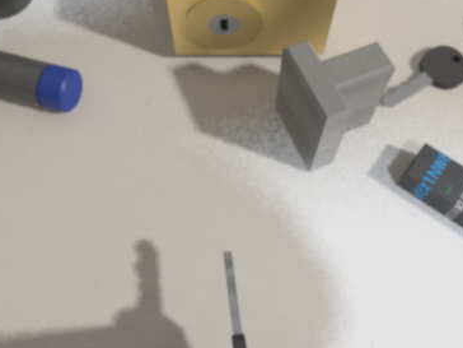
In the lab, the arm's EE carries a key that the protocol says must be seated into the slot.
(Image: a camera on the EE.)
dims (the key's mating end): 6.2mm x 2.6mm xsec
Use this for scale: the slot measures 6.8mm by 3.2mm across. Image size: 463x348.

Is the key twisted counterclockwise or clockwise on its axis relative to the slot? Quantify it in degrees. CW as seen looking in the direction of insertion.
Can't tell exactly from this view: probably between 22° clockwise and 7° counterclockwise. I'd look again from closer, or from another side.

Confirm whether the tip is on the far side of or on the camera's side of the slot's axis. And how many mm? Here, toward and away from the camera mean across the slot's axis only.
0 mm

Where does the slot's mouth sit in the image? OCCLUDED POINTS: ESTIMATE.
(224, 24)

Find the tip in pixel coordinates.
(227, 252)

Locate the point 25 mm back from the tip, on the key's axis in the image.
(237, 337)

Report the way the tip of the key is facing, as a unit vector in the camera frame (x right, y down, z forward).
[-0.13, -0.89, 0.44]

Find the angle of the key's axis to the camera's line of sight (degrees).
76°

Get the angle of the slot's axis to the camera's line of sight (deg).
50°

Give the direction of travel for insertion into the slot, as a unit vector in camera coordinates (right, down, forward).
[0.00, -0.89, 0.45]

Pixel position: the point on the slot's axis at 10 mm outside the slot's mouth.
(224, 45)

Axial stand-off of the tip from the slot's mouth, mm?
90 mm

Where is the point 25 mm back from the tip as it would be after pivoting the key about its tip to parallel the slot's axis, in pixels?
(226, 338)

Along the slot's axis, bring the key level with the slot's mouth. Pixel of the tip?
(228, 24)
